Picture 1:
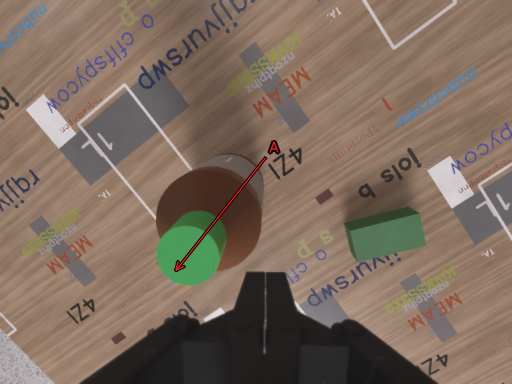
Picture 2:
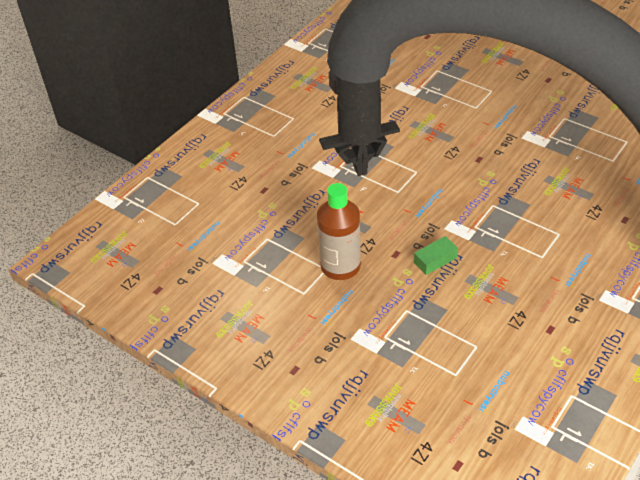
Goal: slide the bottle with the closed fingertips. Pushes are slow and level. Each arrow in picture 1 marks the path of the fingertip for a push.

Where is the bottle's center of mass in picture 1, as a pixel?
[220, 203]
